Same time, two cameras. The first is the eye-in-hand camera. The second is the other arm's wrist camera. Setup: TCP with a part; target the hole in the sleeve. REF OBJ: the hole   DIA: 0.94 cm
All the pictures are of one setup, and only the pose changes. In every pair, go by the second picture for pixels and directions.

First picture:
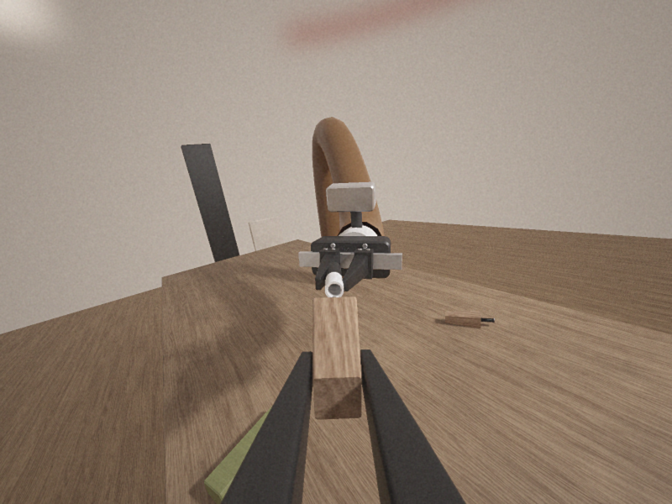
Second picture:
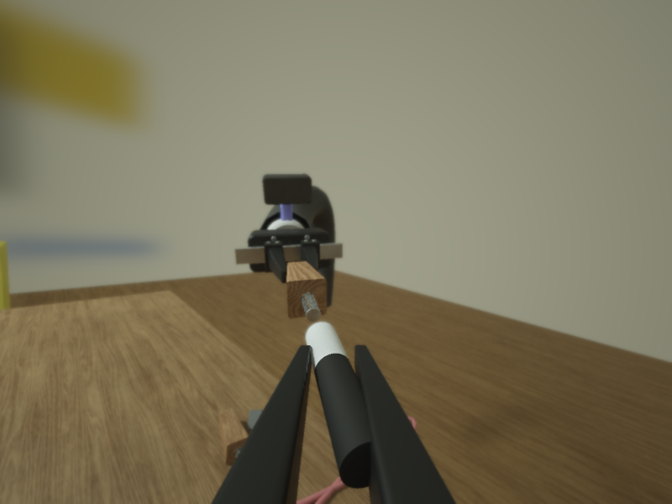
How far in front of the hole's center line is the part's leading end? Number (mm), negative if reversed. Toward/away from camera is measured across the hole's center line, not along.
0.0
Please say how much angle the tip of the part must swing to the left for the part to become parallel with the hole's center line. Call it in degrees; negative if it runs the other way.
0
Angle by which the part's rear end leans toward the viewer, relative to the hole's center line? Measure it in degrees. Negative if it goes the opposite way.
0
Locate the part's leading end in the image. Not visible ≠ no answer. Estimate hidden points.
(313, 315)
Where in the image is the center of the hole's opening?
(320, 335)
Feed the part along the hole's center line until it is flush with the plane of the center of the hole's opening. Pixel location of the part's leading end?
(320, 335)

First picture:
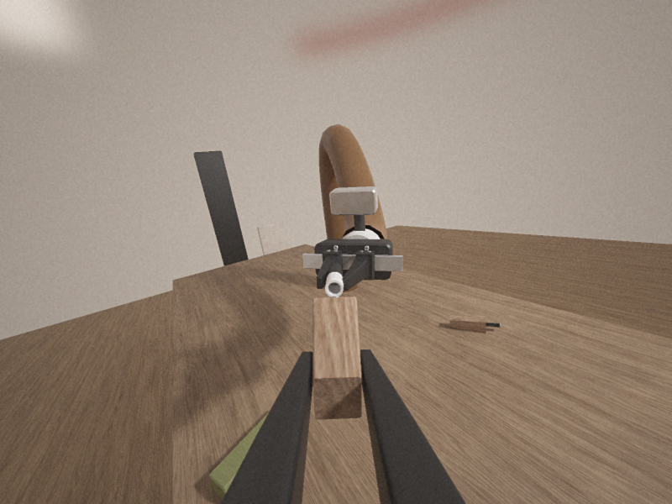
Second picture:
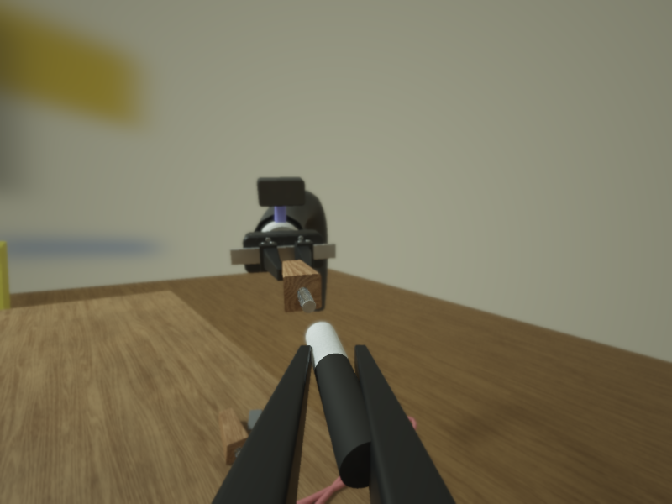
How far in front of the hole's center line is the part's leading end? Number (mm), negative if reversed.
+1.3
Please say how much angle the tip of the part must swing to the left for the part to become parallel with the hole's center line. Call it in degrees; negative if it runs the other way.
+2
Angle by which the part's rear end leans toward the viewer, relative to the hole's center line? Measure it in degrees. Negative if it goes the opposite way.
-1
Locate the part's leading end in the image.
(309, 307)
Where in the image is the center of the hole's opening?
(320, 335)
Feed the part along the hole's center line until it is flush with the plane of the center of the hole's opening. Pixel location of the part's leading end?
(318, 333)

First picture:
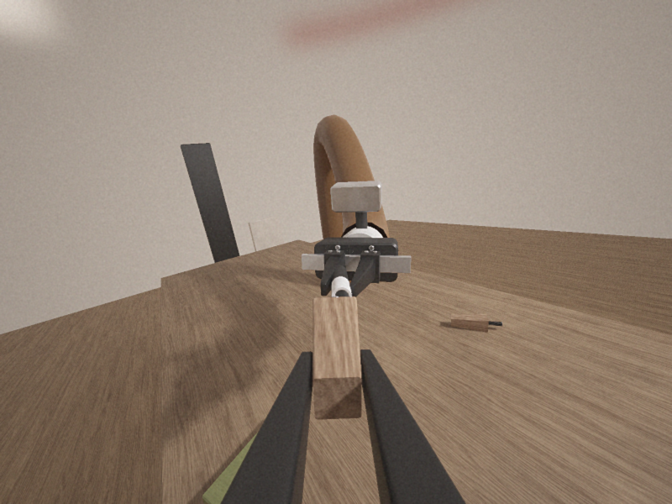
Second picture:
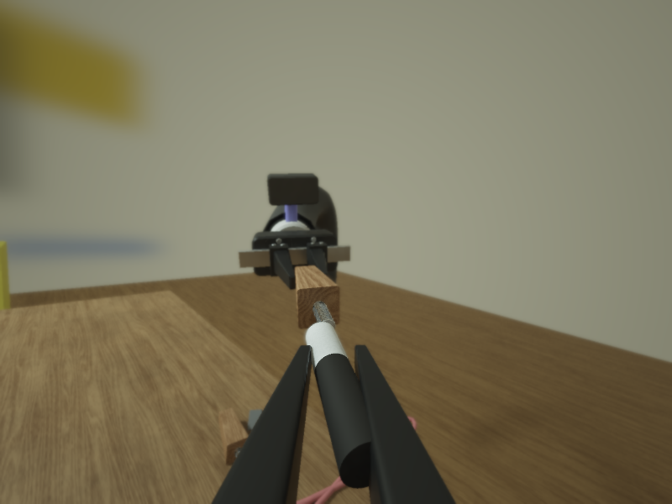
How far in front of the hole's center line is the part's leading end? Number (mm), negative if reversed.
-1.7
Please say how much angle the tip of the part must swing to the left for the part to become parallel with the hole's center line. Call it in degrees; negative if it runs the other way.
0
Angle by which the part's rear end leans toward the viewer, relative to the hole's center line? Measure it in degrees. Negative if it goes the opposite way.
0
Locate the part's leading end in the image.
(327, 327)
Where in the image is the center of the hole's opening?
(320, 335)
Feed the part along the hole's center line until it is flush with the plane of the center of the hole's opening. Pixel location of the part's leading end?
(331, 334)

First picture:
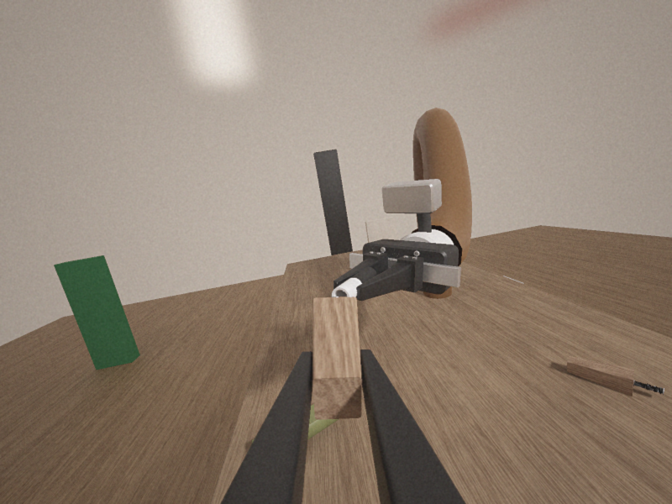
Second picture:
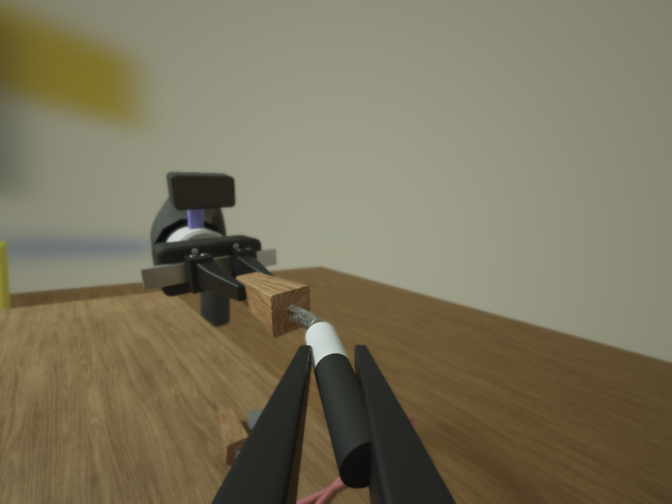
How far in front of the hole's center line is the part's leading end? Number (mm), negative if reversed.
0.0
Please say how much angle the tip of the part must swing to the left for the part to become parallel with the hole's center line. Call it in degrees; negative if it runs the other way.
+26
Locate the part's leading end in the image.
(317, 326)
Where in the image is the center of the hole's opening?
(320, 335)
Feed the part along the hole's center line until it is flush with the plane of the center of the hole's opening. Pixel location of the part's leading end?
(320, 335)
